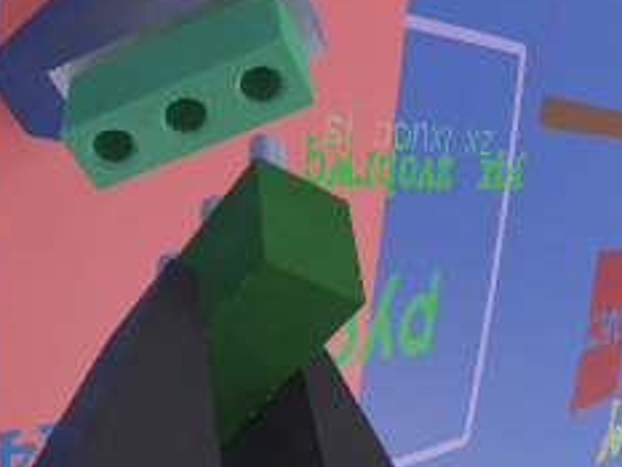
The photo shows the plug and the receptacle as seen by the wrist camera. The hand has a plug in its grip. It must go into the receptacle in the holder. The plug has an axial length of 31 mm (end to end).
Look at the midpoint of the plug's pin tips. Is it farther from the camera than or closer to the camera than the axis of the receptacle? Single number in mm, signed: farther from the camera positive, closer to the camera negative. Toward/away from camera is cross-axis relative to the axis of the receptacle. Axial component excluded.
5.3

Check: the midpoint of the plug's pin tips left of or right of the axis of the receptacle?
Right

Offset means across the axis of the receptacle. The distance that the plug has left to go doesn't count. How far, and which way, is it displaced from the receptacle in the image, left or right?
4.4 mm right

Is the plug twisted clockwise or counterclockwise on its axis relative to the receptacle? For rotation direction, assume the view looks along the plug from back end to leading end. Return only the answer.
Counterclockwise

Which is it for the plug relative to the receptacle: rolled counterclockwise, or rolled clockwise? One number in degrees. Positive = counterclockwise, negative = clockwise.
33

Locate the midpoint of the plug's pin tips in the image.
(217, 208)

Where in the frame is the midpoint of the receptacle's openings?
(185, 118)

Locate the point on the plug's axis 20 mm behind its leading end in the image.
(220, 312)

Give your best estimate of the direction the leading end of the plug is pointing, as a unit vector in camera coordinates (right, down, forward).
[0.01, -0.69, 0.72]

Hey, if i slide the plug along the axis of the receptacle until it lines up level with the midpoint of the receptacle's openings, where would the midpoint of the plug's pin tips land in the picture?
(215, 148)
